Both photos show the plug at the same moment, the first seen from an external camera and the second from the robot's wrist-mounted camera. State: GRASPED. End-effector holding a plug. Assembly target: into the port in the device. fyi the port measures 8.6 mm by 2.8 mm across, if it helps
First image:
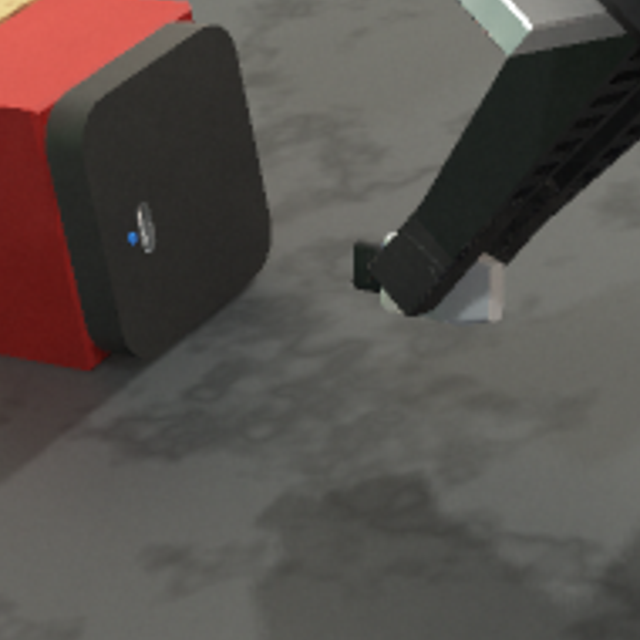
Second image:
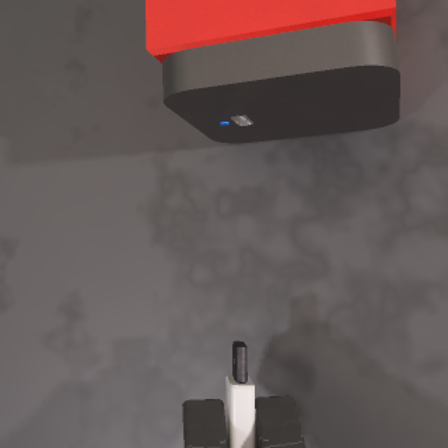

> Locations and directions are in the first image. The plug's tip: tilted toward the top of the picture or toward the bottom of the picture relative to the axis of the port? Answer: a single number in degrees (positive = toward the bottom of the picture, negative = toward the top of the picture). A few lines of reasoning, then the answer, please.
Tip at (357, 263)
20 mm back along its center line: (454, 283)
If it were straight, that would be at (458, 279)
The difference has a component of 4.8 px toward the bottom of the picture
At about 6.2 px/mm, that's 4.8 / 6.2 = 0.8 mm
Its rear end leans asin(0.8 / 20) = 2° that way, so its tip points toward the top of the picture
Final answer: -2
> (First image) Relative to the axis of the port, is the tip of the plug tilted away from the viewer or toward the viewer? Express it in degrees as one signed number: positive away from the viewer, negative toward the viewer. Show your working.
Tip at (357, 263)
20 mm back along its center line: (454, 283)
If it were straight, that would be at (458, 279)
The difference has a component of 3.7 px toward the viewer
At about 3.34 px/mm, that's 3.7 / 3.34 = 1.1 mm
Its rear end leans asin(1.1 / 20) = 3° that way, so its tip points away from the viewer
Final answer: 3
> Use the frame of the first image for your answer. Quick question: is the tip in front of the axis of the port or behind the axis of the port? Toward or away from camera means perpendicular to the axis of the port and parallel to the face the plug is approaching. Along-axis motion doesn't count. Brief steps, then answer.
The first image: tip at (357, 263), port at (145, 227)
The second image: tip at (239, 343), port at (242, 120)
Let g be the gap along the axis, d the offset away from the first image's camera, and s the offset downward in the first image
s ≈ 0.7 mm
In the first image it looks 35.5 mm out along the axis: 0.79 g + 0.62 d = 35.5
In the second image it looks -3.6 mm across the axis (right is positive): 0.94 d - 0.33 s = -3.6
Solving: g = 47.7 mm, d = -3.6 mm
Final answer: in front
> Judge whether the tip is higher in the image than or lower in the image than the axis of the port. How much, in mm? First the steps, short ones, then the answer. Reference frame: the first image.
Tip at (357, 263), port at (145, 227)
Gap along the axis ≈ 47.8 mm
Pushed straight in, it lands at (132, 229)
Its miss has a component of 4.0 px toward the bottom of the picture
Scale that way ≈ 5.71 px/mm
Offset = 4.0 / 5.71 = 0.7 mm
Final answer: lower, 0.7 mm
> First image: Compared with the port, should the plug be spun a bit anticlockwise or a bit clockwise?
anticlockwise
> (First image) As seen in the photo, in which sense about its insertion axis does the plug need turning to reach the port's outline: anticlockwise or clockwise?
anticlockwise
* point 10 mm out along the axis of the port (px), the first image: (190, 234)
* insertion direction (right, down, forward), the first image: [-0.78, -0.10, 0.62]
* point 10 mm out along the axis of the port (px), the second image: (245, 163)
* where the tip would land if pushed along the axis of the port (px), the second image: (226, 121)
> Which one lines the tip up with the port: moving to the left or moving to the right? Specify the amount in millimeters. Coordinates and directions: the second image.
right, 3.6 mm
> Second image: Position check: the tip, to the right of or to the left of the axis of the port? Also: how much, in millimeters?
left, 3.6 mm
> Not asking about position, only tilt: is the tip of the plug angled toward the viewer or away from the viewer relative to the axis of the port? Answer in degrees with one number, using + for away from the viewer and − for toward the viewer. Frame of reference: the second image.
-1
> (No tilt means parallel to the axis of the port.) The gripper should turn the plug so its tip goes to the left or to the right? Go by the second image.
So the tip goes to the left.
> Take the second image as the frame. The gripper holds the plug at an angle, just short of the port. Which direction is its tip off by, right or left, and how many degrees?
Right, 4 degrees
